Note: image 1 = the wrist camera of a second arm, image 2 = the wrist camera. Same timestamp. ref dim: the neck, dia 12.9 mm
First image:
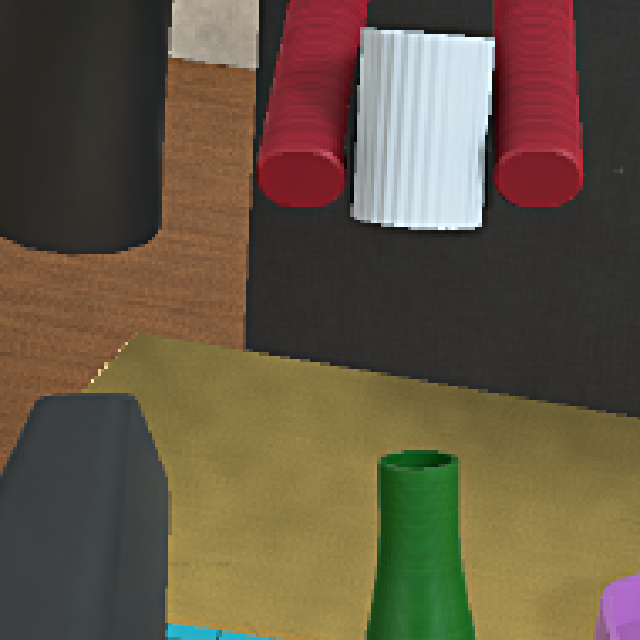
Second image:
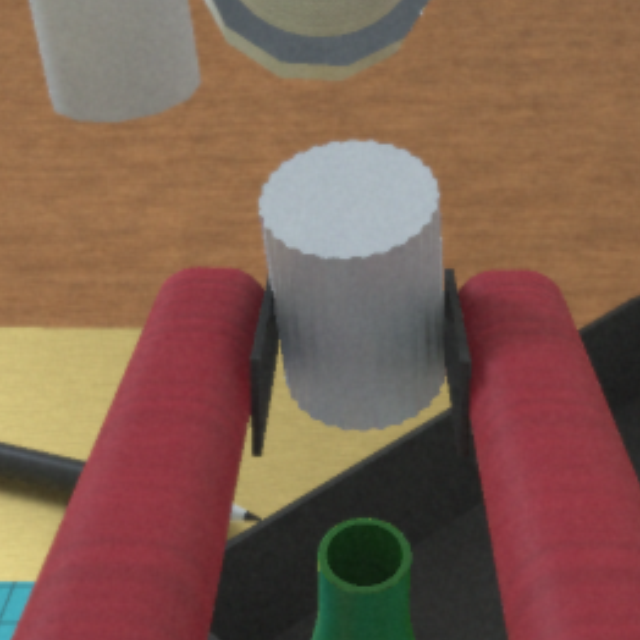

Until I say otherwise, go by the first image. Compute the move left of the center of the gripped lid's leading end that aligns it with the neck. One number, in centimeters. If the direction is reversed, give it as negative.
0.01
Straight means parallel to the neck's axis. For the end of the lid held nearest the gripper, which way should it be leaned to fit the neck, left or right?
left
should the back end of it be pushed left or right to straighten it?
left
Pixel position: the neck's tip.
(418, 459)
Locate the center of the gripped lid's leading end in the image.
(416, 220)
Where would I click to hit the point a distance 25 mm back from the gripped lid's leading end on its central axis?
(427, 51)
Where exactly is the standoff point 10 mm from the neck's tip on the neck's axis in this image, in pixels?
(417, 397)
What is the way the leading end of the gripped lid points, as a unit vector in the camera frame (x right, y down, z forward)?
[-0.08, 0.97, 0.22]
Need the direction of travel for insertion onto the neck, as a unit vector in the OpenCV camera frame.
[0.00, 0.97, 0.23]
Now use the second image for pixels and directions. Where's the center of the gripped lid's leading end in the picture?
(366, 369)
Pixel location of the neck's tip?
(364, 554)
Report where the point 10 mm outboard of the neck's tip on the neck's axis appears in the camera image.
(365, 509)
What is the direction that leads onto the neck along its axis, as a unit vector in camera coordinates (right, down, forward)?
[-0.02, 0.72, 0.70]
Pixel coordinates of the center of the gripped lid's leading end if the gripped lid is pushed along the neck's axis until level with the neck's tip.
(363, 553)
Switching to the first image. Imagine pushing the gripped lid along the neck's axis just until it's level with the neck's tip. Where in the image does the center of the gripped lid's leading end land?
(419, 459)
